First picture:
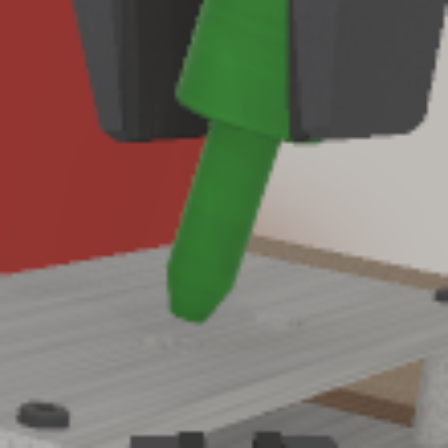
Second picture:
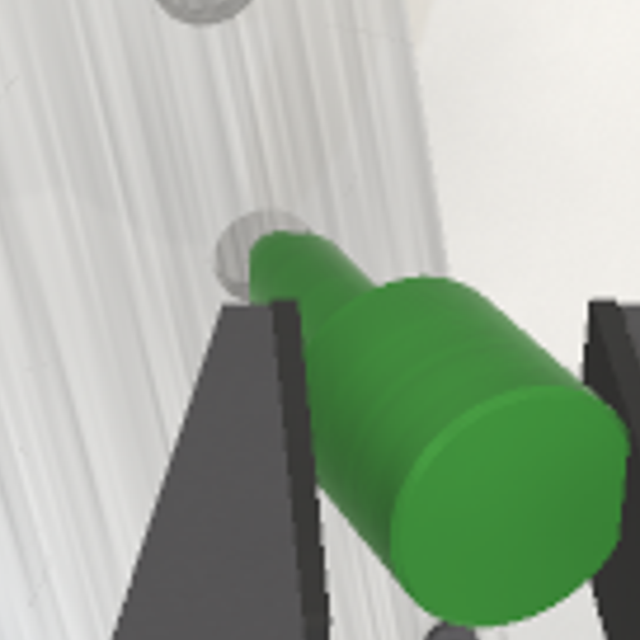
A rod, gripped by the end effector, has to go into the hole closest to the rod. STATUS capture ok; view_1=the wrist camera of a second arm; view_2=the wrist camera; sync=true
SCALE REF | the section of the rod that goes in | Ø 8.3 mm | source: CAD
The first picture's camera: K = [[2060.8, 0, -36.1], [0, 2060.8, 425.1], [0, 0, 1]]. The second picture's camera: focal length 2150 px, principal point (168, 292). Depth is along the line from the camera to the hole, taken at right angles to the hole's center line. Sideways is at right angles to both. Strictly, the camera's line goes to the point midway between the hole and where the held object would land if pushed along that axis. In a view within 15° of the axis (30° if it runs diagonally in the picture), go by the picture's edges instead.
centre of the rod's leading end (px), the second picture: (273, 256)
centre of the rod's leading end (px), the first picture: (187, 316)
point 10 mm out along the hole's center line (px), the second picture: (290, 314)
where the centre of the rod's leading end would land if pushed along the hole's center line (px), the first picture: (183, 343)
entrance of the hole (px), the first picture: (174, 345)
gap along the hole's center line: 3.4 mm
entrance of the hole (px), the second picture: (265, 256)
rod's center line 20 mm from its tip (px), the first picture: (238, 154)
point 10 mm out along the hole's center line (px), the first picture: (185, 261)
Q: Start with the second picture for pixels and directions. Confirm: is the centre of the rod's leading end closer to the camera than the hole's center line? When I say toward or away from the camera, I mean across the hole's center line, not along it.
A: yes
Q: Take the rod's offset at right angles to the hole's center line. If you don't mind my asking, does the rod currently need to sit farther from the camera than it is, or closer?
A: farther
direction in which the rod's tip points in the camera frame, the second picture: [-0.33, -0.41, 0.85]
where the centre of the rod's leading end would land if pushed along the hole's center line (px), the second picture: (265, 237)
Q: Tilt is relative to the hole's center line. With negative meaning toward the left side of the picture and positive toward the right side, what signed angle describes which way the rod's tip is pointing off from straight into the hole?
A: -10°
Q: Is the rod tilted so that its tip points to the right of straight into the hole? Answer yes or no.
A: no
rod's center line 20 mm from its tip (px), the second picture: (375, 362)
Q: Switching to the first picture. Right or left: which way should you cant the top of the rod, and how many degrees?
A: Left, 10 degrees
